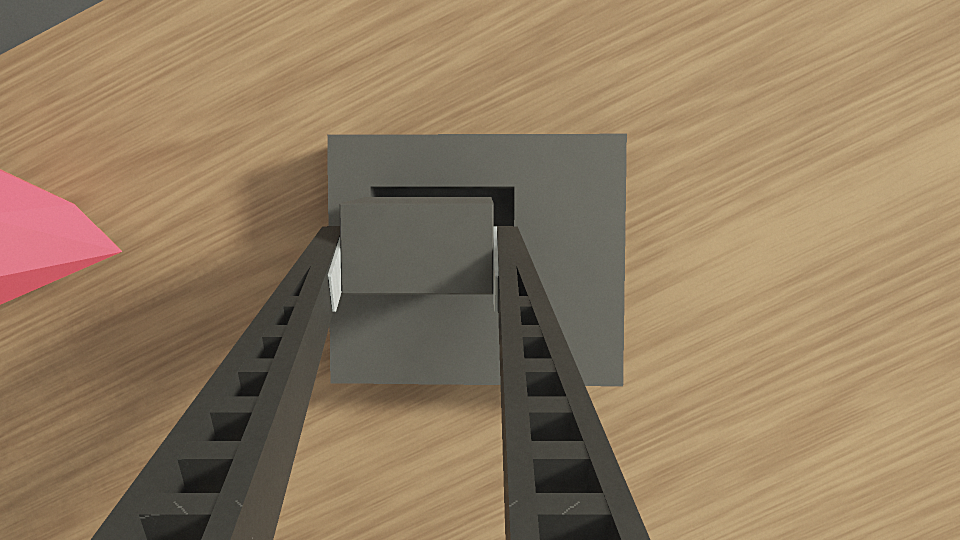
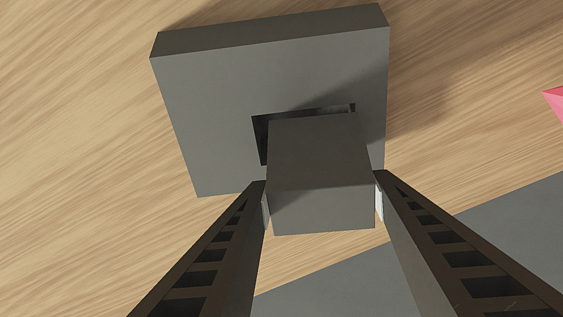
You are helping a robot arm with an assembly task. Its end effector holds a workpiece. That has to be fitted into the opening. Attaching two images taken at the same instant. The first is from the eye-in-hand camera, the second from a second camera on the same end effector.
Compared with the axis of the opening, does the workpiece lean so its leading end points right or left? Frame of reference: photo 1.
Left
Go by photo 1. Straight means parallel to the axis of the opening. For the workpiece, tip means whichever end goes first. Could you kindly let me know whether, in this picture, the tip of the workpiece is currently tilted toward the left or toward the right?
The tip is tilted toward the left.
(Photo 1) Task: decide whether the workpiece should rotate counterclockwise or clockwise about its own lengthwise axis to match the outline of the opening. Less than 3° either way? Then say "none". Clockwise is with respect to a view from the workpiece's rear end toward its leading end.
none
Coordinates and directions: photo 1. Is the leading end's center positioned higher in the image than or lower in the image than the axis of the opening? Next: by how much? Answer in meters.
0.0000 m
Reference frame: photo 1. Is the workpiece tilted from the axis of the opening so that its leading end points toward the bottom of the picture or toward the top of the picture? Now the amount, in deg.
Up, 3°
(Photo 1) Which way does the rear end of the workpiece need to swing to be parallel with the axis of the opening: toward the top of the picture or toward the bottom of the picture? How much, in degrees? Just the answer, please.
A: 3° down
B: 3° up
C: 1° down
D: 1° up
B
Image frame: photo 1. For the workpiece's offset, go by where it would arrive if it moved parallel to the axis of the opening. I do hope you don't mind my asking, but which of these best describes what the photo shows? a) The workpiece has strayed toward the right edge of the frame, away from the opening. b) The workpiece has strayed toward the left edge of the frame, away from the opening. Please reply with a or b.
b
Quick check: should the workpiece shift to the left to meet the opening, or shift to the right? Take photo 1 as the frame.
It should shift to the right.
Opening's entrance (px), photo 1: (442, 233)
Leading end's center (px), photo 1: (428, 233)
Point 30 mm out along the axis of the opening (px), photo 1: (427, 238)
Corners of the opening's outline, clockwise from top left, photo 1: (370, 186), (514, 186), (513, 280), (371, 280)
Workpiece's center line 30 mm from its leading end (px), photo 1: (418, 247)
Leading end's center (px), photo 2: (315, 137)
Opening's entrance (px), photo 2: (305, 136)
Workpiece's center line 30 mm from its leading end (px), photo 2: (321, 200)
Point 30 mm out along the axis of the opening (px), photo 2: (315, 202)
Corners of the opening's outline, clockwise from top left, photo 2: (251, 116), (355, 102), (356, 154), (261, 165)
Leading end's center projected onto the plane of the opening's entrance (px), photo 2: (314, 134)
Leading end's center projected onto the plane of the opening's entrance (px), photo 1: (429, 233)
